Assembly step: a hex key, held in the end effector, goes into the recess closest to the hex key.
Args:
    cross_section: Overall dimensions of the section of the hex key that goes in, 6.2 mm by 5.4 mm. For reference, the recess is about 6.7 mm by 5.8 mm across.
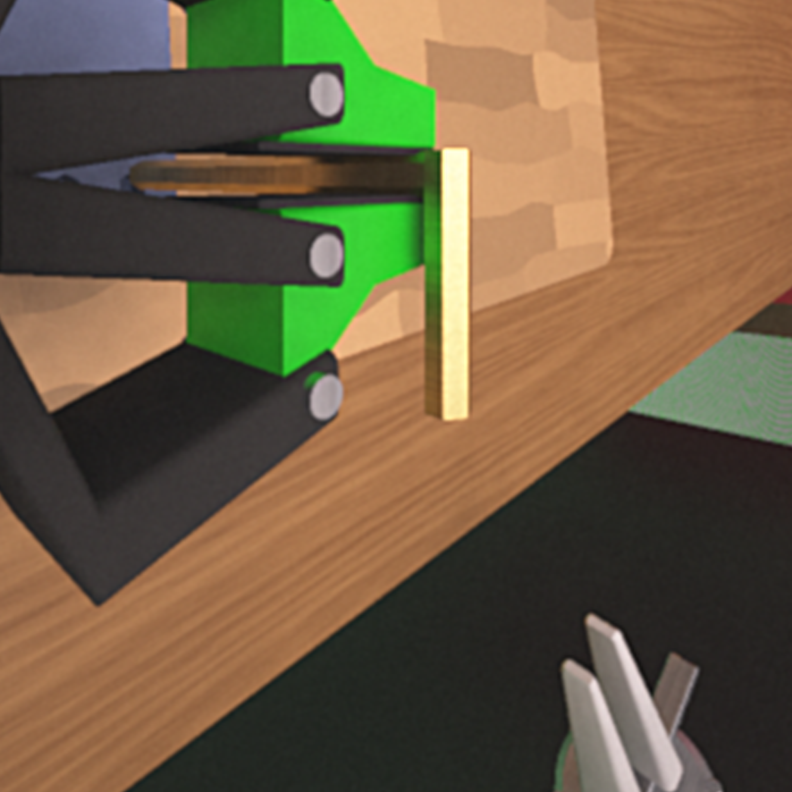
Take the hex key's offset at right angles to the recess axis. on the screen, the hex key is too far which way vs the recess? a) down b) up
b
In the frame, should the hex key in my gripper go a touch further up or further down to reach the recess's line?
down
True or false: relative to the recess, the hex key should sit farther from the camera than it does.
True
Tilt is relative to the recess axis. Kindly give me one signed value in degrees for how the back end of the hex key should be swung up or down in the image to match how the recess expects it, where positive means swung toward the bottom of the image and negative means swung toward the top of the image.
-2°
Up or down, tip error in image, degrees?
Up 2°
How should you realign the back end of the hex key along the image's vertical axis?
Tilt it up
